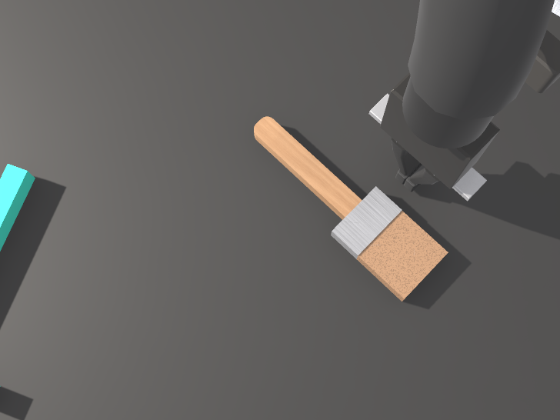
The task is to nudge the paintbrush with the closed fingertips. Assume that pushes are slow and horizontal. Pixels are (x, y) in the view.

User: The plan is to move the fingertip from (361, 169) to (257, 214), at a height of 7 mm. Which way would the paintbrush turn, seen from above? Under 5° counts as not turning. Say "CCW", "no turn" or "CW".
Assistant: CCW

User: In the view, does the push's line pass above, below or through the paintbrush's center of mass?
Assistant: Above it

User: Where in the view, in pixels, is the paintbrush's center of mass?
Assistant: (356, 213)

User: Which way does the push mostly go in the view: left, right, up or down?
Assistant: left
